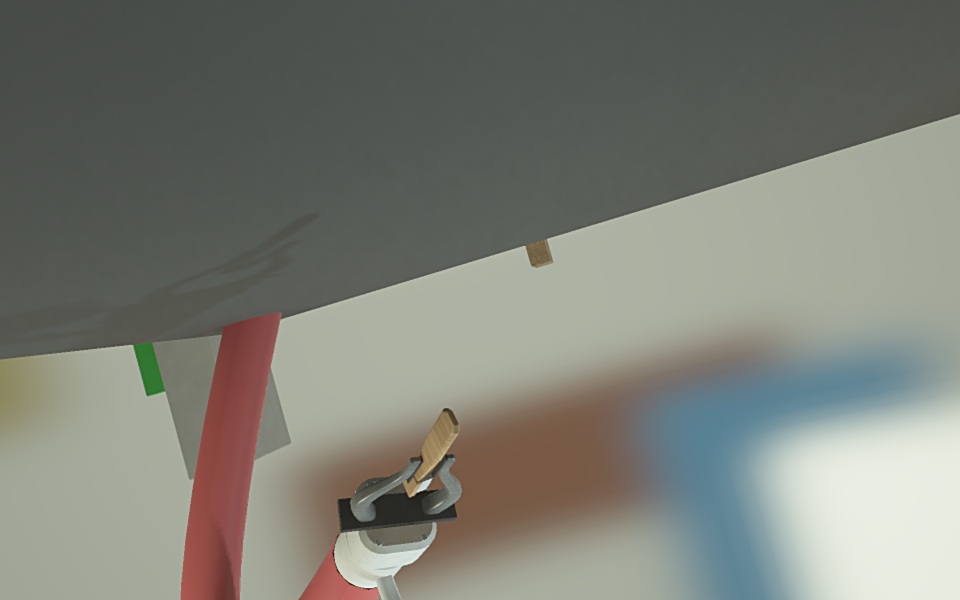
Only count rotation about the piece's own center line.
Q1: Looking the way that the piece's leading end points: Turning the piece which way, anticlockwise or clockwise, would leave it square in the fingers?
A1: anticlockwise
